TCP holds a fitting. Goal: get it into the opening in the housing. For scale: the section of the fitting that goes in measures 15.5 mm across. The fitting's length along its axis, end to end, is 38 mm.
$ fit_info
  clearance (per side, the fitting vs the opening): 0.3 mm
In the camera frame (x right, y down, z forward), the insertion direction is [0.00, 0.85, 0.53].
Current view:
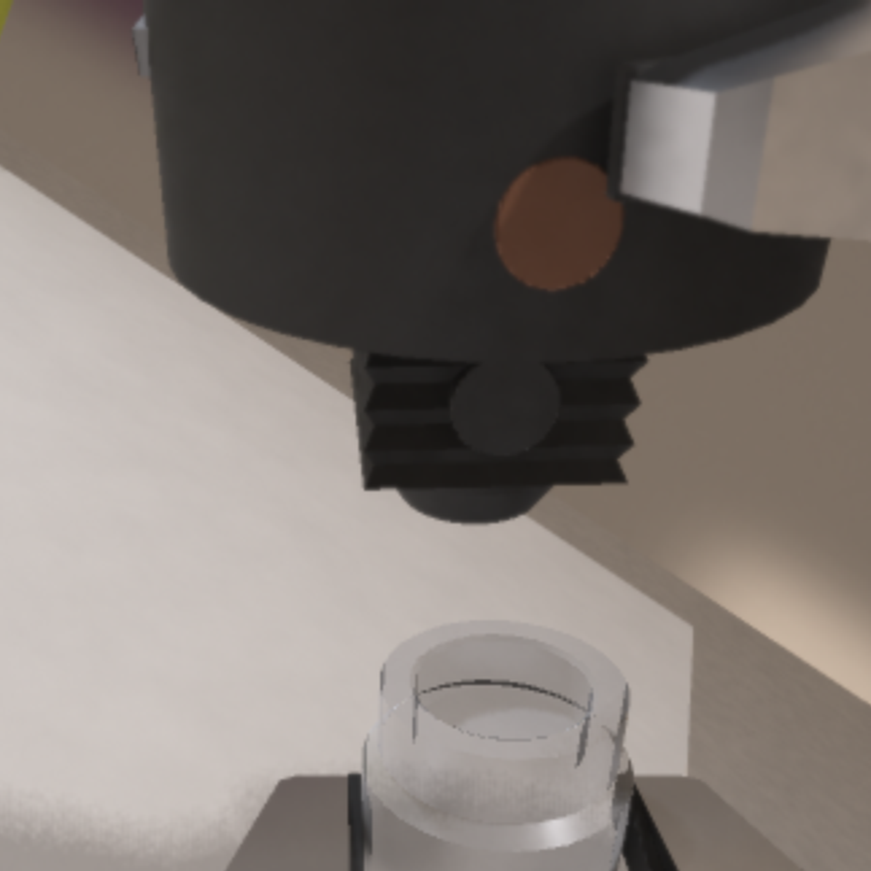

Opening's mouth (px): (503, 682)
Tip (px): (469, 489)
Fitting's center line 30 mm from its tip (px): (499, 47)
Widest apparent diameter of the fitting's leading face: 141 px
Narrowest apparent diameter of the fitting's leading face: 67 px
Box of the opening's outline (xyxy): [415, 637, 593, 735]
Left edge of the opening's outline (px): (415, 675)
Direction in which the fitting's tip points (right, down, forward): [0.01, 0.80, 0.59]
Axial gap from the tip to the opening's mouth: 21.6 mm
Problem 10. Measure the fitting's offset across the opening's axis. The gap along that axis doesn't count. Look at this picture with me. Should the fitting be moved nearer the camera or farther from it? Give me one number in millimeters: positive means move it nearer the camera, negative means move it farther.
-6.3 mm
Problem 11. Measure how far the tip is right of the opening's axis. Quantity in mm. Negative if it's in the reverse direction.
-4.1
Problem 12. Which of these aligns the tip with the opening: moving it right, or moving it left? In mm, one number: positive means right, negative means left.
4.1
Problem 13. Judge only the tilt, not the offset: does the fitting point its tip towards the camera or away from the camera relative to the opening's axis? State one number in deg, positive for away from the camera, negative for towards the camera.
4
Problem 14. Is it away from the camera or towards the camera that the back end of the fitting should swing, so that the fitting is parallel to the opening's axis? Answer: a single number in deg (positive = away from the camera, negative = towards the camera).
4
